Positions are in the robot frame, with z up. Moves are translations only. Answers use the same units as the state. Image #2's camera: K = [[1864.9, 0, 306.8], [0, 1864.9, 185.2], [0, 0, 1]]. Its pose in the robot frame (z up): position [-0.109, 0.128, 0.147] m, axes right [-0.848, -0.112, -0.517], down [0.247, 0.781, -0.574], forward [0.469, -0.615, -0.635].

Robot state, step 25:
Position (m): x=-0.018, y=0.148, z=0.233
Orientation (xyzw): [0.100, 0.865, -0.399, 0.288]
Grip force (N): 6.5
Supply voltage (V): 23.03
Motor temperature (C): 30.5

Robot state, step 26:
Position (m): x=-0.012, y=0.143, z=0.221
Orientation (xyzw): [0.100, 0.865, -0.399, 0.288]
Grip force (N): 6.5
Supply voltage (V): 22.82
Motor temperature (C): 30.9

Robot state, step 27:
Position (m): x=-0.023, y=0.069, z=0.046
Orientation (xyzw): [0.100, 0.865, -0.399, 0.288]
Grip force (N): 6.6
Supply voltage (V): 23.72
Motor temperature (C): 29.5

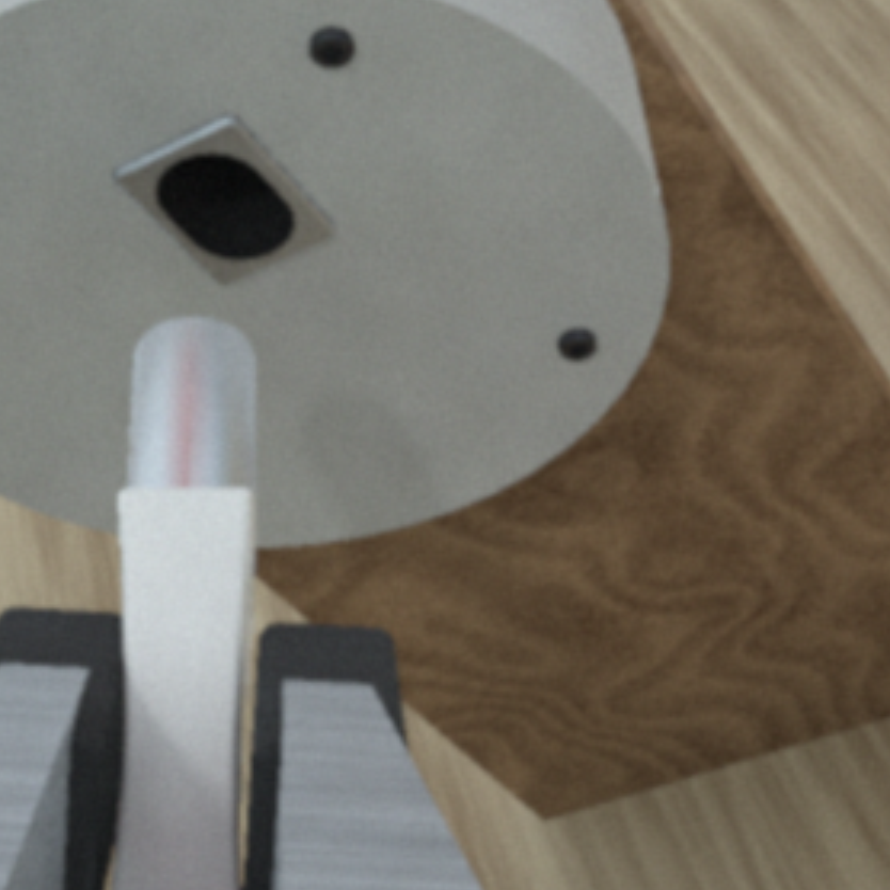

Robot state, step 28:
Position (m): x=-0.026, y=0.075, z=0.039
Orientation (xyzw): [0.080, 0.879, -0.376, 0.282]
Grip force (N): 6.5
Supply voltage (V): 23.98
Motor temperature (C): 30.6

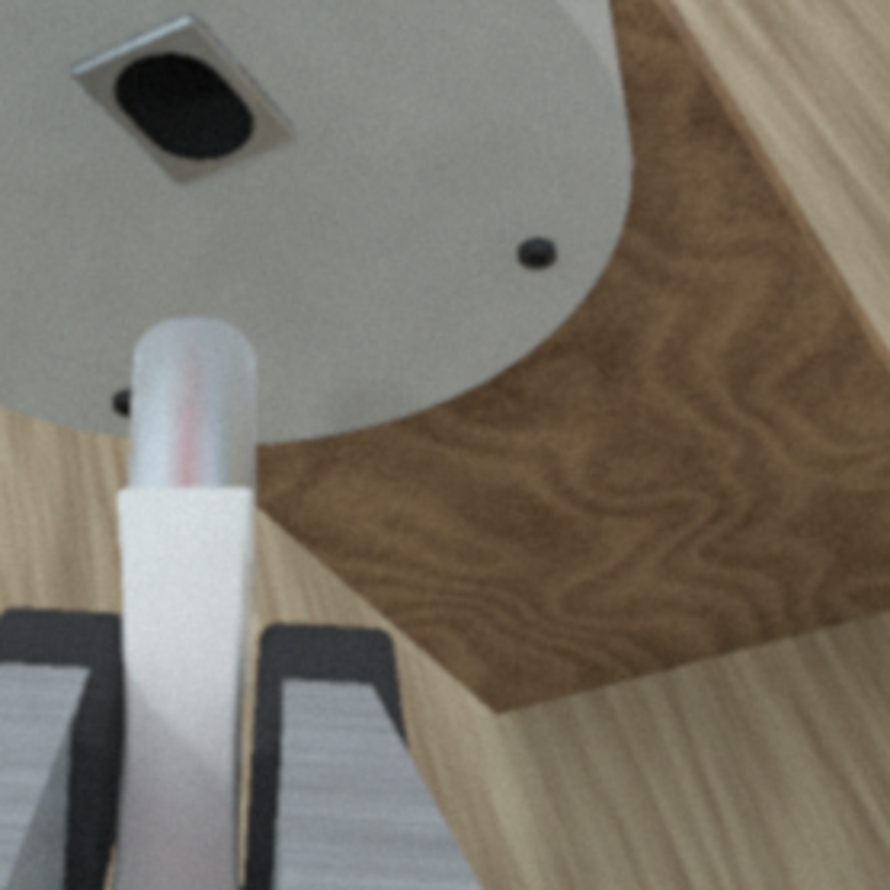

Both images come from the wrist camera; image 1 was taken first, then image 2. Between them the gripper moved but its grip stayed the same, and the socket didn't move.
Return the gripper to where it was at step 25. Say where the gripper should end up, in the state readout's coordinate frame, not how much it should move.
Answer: x=-0.018, y=0.148, z=0.233
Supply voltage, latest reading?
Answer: 23.98 V
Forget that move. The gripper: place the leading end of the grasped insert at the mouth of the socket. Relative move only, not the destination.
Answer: x=0.003, y=-0.027, z=0.004
